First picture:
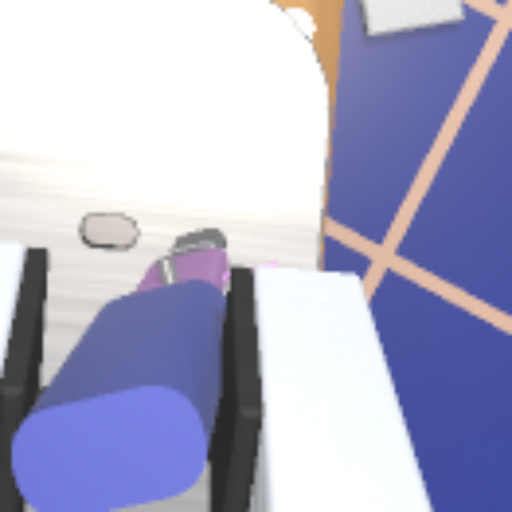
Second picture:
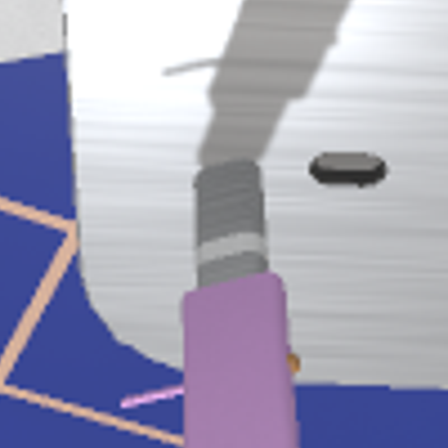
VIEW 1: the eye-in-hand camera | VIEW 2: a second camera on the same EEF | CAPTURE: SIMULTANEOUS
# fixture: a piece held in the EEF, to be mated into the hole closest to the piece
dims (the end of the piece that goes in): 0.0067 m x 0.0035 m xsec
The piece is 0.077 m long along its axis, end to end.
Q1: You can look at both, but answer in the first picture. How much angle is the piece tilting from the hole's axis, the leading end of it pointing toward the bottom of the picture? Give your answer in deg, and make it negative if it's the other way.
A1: -1
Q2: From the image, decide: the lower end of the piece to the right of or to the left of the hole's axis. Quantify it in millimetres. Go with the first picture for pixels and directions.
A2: 11.7 mm right
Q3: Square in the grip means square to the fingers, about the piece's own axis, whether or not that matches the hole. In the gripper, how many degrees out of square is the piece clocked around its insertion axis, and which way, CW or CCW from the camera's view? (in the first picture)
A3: 20° CCW
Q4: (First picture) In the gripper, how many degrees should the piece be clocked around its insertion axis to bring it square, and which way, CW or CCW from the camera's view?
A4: 20° CW
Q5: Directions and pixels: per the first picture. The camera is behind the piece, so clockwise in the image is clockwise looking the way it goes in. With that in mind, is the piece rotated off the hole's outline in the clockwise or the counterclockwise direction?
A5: It's rotated off in the counterclockwise direction.
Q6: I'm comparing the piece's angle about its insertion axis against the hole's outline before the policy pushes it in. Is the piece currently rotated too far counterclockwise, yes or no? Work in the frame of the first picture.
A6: Yes.
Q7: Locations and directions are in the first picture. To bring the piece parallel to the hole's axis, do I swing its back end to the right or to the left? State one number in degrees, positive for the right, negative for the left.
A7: 4
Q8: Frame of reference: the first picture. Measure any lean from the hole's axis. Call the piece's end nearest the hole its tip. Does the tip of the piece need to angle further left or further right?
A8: Further left
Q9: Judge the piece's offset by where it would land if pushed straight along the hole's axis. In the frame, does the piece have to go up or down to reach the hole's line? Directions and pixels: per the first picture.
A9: It has to go up in the frame.
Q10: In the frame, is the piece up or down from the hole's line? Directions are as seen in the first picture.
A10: It's down from the line in the frame.
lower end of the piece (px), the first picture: (200, 244)
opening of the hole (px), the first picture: (108, 231)
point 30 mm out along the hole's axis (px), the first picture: (84, 275)
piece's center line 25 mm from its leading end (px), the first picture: (181, 286)
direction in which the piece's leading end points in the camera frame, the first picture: [0.13, 0.04, 0.99]
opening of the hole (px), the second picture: (348, 169)
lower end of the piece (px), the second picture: (227, 175)
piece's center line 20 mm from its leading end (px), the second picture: (235, 327)
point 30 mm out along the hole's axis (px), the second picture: (356, 411)
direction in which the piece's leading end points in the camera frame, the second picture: [-0.05, -0.73, 0.69]
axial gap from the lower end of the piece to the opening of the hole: 1.8 mm
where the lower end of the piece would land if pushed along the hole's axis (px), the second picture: (228, 162)
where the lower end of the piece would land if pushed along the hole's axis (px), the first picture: (200, 242)
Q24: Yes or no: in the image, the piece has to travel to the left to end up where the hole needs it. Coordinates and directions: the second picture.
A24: No
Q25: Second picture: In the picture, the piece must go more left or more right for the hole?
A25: More right
